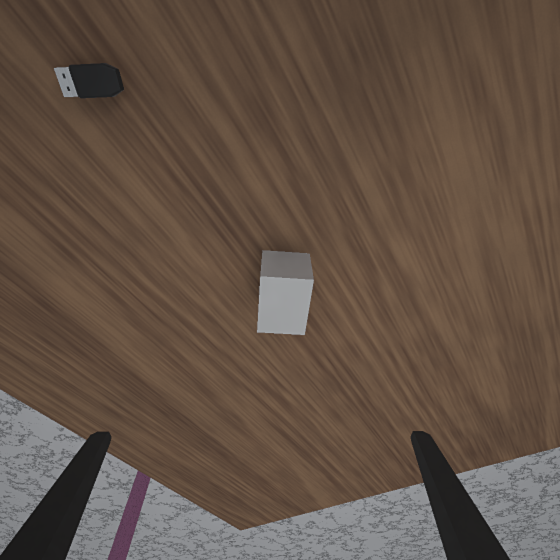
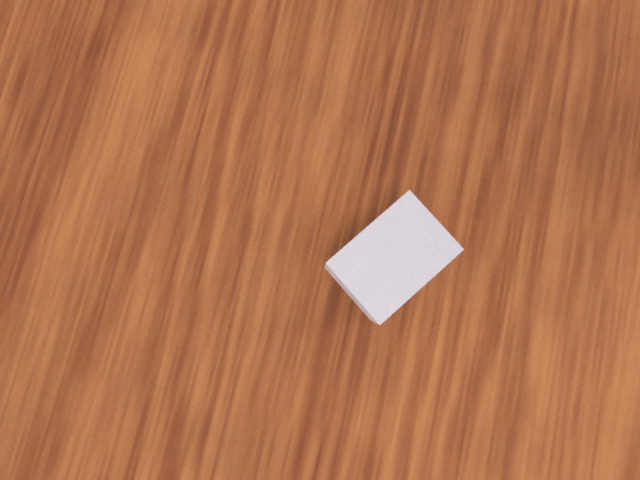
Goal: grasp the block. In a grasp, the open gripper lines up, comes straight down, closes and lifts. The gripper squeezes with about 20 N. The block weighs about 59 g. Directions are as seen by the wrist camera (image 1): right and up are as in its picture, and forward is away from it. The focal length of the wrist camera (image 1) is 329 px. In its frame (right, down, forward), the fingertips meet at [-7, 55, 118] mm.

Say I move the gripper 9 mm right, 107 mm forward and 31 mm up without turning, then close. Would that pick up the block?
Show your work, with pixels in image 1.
Open fingertips: [204, 314] and [362, 315]
Their height above the table: 47 mm
Way in: clear.
Between the pads: nothing. They close 11 mm short of it.
Answer: No
